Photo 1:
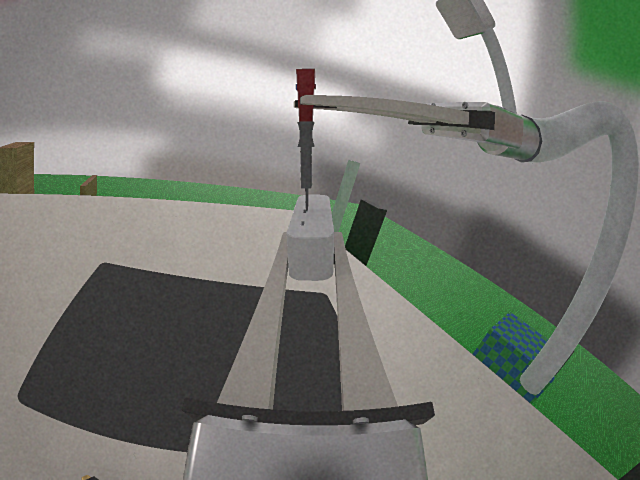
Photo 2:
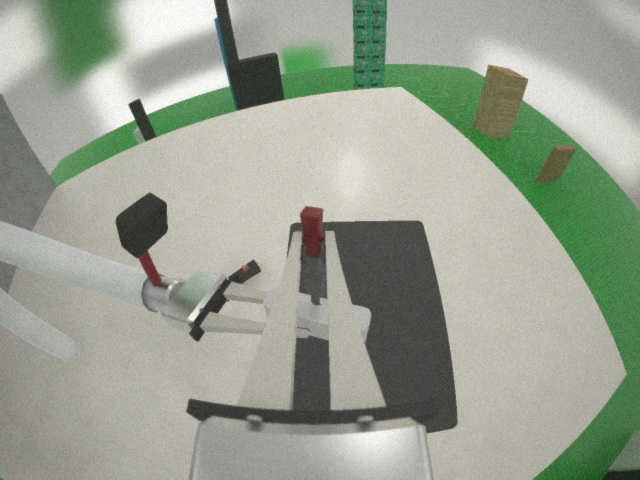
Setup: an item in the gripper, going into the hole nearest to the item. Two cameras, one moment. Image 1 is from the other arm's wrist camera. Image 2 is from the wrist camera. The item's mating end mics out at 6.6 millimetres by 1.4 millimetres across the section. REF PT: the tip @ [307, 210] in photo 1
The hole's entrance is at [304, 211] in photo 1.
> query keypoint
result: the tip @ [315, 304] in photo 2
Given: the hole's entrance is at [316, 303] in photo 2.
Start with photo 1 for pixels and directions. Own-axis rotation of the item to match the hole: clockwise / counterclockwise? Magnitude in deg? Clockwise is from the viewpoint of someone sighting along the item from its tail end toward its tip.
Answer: Unclear from this view: probably between 14° clockwise and 14° counterclockwise. I'd look again from closer, or from another side.
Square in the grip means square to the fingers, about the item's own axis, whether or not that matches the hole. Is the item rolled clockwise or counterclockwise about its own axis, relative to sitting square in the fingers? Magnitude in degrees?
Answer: Can't tell exactly from this view: probably between 29° clockwise and 1° clockwise. I'd look again from closer, or from another side.
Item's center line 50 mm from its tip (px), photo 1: [306, 125]
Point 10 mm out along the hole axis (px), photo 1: [304, 194]
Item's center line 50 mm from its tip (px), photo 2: [313, 255]
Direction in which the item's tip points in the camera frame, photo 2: [0.02, 0.80, 0.60]
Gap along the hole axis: 0 mm
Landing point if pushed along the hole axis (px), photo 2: [315, 304]
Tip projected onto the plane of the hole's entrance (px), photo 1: [307, 211]
